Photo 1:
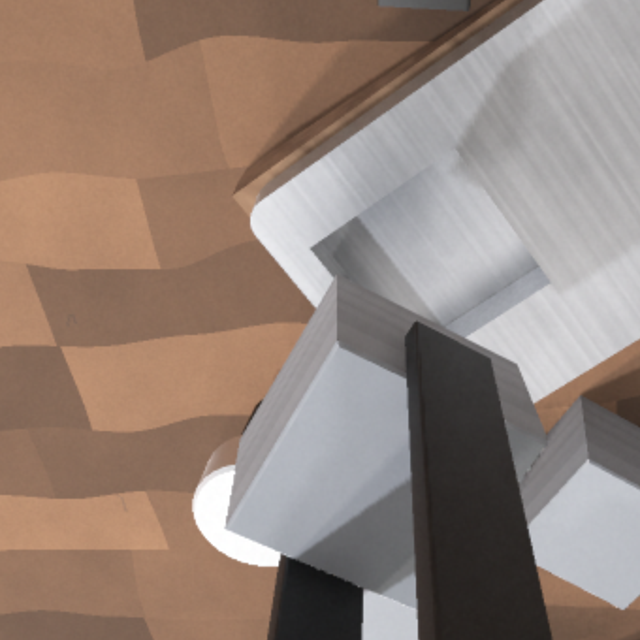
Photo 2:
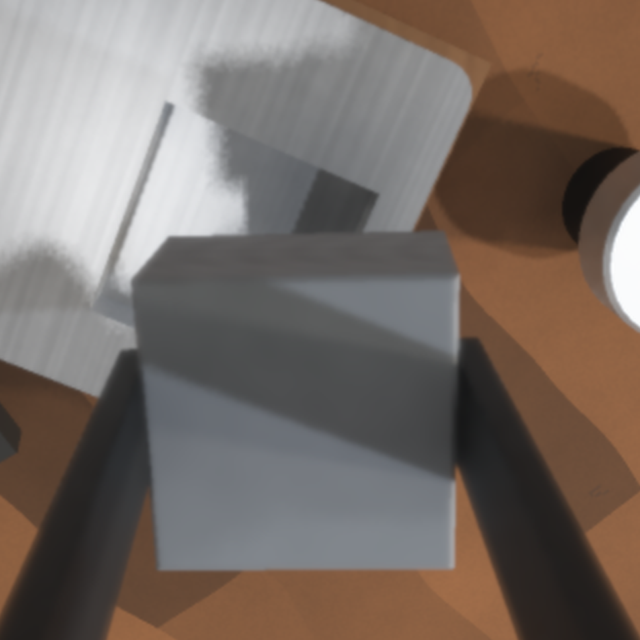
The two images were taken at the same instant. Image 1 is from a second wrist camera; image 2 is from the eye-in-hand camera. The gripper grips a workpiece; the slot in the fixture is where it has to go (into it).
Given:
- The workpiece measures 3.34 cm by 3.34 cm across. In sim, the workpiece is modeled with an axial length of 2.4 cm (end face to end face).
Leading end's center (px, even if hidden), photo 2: (309, 364)
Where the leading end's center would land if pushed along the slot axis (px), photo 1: (374, 301)
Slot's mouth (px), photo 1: (431, 265)
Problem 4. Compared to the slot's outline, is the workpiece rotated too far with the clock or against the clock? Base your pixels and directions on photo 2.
against
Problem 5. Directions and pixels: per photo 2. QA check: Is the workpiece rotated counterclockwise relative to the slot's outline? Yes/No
Yes
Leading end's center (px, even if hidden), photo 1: (377, 400)
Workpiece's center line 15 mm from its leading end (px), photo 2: (303, 403)
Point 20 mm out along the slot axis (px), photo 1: (439, 308)
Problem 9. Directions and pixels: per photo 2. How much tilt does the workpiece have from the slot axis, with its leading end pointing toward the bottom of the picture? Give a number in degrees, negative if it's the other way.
1
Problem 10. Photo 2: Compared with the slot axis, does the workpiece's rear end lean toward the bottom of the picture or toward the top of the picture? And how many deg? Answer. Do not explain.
1° up
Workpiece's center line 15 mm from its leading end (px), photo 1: (382, 451)
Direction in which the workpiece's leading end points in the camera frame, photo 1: [-0.05, -0.32, 0.94]
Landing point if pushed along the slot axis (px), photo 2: (312, 289)
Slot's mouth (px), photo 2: (231, 253)
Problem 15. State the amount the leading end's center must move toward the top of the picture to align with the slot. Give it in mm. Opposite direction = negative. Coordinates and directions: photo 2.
6
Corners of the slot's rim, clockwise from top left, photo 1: (309, 248), (454, 148), (551, 282), (410, 372)
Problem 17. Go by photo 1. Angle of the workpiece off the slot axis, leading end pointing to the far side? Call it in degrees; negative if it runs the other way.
1
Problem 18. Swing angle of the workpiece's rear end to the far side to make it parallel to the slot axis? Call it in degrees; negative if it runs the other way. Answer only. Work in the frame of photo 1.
1
